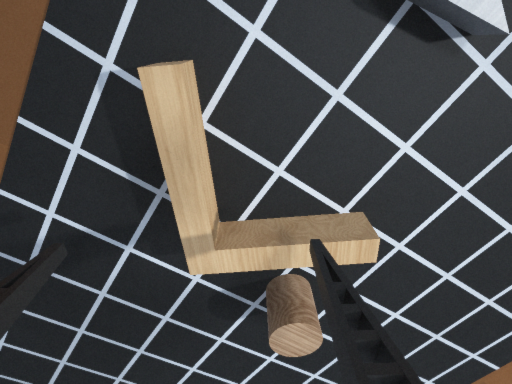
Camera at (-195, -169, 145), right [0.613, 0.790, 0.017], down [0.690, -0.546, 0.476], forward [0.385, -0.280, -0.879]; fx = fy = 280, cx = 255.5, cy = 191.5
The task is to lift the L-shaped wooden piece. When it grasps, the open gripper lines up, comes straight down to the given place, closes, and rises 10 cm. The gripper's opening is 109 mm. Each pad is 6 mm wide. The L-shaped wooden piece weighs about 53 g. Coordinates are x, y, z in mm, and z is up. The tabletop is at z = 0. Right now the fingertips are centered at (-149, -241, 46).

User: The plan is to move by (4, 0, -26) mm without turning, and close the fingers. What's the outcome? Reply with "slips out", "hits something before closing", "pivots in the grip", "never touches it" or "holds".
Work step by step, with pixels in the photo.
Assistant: Open fingertips: (100, 220) and (304, 217)
Their height above the table: 20 mm
Way in: clear.
The fingers overlap it by 7 mm from their tips.
Width at the pads: 17 mm
Once gripped, the pads press on it head-on.
Weight: about 53 g
Center of mass: (240, 208), 23 mm horizontally from the middle of where it's gripped
The pads can hold that.
Answer: holds

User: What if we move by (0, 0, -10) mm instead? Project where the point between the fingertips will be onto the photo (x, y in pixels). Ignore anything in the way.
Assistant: (192, 233)

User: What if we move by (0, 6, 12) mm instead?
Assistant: (193, 258)

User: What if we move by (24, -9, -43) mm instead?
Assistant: (218, 233)

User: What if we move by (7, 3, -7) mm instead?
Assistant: (205, 243)
